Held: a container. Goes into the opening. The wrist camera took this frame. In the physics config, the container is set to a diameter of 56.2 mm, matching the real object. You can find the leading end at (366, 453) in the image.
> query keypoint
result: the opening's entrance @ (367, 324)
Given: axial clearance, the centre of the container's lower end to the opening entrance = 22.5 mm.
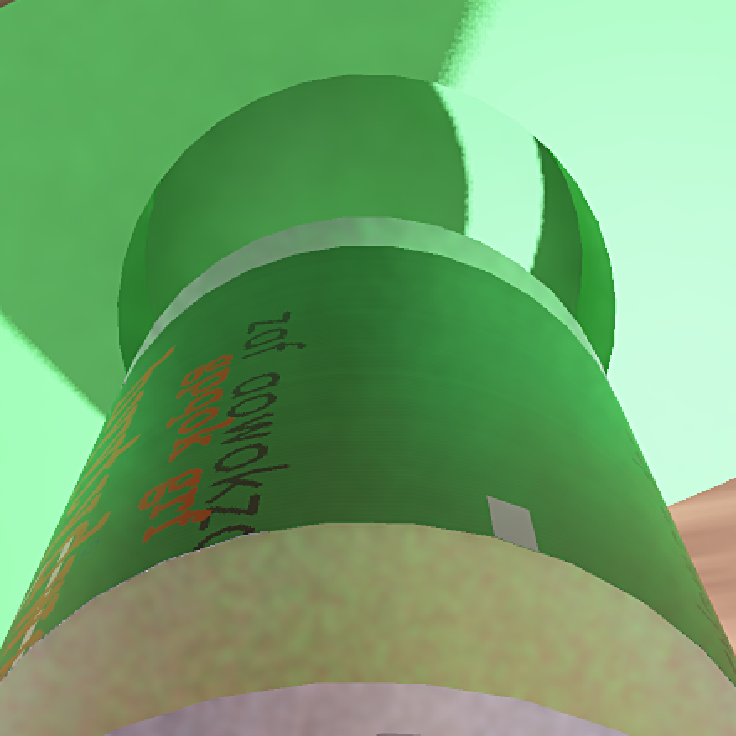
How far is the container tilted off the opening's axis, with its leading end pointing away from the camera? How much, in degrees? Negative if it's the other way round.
-1
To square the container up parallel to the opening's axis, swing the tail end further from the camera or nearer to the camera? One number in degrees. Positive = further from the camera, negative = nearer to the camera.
-1
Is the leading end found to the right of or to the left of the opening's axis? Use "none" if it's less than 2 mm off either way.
none
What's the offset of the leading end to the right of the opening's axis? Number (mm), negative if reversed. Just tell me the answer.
-1.0
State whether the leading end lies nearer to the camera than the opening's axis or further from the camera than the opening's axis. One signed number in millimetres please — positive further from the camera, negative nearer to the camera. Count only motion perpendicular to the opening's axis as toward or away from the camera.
8.3
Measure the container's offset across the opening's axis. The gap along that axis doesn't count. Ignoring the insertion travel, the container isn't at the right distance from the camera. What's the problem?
It's too far from the camera.
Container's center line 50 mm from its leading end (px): (366, 705)
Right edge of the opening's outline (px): (615, 310)
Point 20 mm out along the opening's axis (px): (370, 376)
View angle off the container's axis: 23°
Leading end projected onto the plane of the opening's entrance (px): (363, 386)
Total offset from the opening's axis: 8.3 mm
